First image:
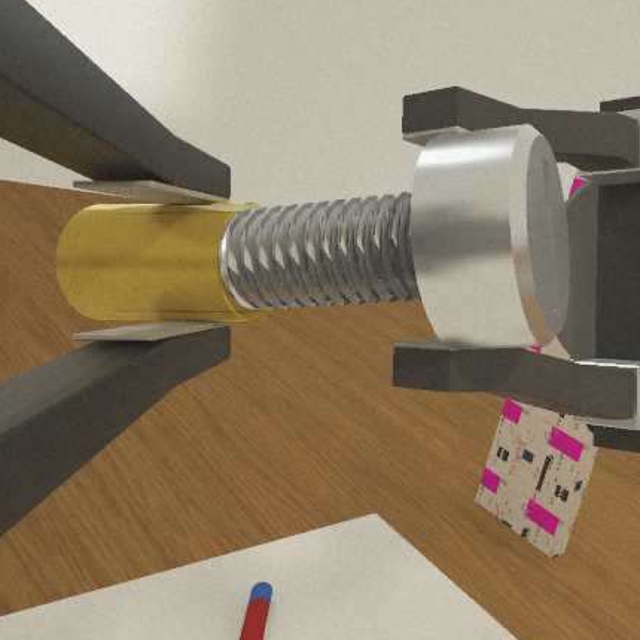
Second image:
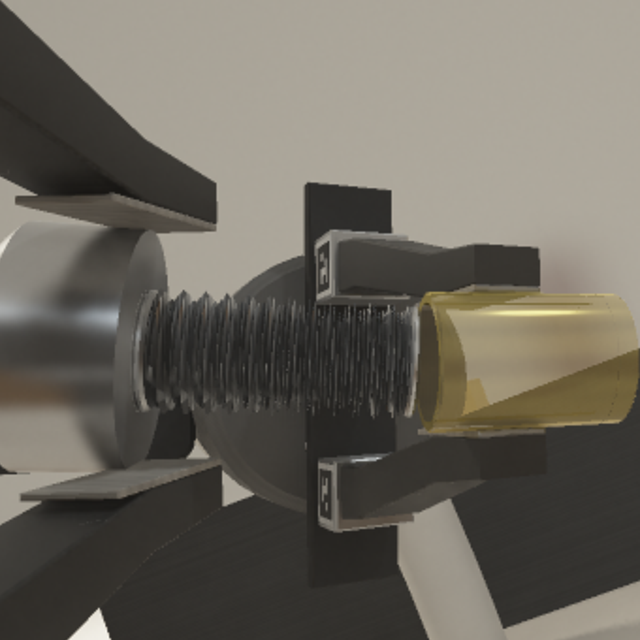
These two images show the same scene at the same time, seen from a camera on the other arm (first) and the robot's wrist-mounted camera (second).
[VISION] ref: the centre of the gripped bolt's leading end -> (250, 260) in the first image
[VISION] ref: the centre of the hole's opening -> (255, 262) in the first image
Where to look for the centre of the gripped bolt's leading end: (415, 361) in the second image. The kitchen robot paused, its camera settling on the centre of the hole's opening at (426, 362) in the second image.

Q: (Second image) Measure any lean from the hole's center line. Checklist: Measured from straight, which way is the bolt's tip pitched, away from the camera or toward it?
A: The tip is pitched 5° toward the camera.
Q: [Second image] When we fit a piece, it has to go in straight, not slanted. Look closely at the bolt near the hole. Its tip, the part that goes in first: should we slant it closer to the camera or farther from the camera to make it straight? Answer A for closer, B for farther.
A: B
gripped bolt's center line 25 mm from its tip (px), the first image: (368, 250)
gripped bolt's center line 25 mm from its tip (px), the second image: (260, 355)
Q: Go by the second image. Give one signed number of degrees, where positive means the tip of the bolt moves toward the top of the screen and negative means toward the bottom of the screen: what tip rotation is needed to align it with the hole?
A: 4
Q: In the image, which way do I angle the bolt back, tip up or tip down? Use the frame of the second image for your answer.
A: Tip up
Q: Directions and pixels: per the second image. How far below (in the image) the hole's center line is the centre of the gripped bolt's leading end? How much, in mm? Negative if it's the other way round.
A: -0.1
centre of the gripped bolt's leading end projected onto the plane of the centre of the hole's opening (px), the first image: (245, 260)
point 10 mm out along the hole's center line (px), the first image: (302, 262)
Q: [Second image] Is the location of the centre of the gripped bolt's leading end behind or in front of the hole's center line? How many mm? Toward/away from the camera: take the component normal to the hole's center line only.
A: behind, 3.6 mm
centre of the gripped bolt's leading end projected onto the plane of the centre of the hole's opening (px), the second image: (422, 361)
